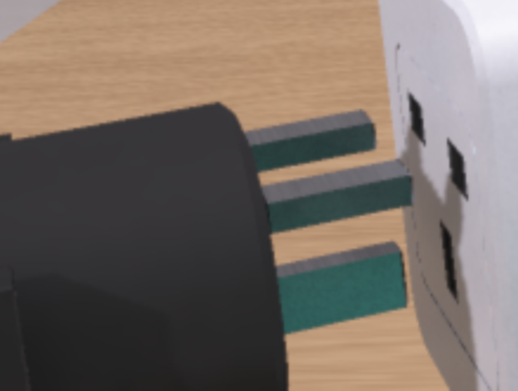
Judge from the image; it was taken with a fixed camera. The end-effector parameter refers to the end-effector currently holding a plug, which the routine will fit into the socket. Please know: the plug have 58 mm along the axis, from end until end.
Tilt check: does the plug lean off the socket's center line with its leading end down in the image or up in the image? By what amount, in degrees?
0.0°
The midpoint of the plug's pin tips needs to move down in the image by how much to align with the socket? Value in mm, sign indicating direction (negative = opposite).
-0.3
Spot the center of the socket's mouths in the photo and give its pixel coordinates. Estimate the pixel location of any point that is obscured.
[443, 209]
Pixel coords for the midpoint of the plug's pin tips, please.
[397, 220]
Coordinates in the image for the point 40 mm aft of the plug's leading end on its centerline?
[94, 284]
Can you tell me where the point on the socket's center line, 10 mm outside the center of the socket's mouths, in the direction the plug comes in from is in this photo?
[371, 224]
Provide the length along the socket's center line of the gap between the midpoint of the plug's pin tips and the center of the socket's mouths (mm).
6.6 mm
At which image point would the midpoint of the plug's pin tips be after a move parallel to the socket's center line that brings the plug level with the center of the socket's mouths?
[443, 211]
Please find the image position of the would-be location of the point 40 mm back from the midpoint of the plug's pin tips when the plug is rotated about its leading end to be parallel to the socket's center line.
[94, 284]
